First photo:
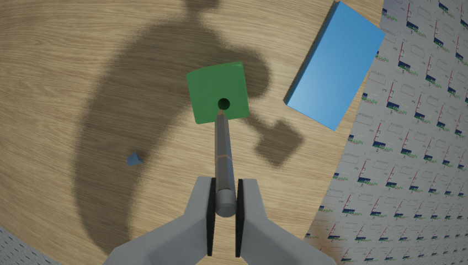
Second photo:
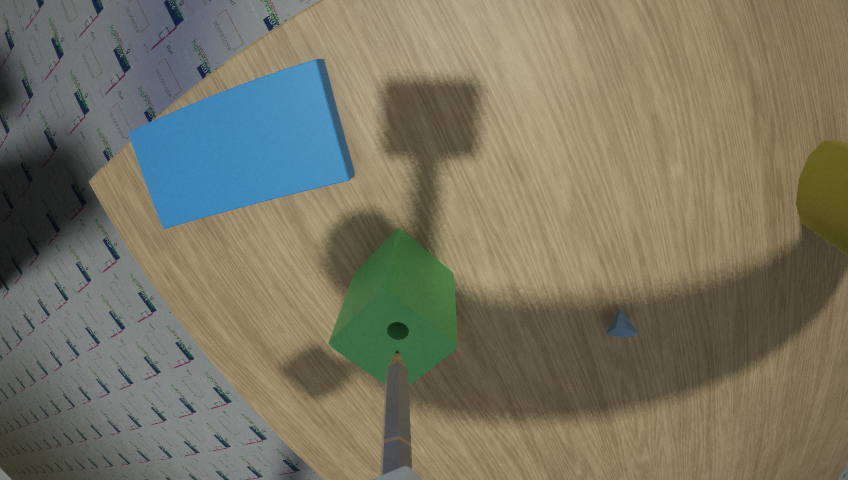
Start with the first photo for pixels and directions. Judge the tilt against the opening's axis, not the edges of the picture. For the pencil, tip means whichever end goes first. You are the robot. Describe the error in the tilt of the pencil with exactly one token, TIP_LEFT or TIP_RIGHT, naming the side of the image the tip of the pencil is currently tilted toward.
TIP_LEFT
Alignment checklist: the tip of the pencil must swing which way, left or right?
right
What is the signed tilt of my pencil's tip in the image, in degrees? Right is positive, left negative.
-6°
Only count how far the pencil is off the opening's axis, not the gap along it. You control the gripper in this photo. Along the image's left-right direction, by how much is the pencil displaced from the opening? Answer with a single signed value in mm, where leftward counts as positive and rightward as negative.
+1 mm
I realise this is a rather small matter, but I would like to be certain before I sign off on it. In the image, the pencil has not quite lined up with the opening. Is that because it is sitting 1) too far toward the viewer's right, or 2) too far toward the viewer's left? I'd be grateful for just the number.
2
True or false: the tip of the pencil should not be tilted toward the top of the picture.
True
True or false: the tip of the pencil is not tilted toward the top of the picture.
False
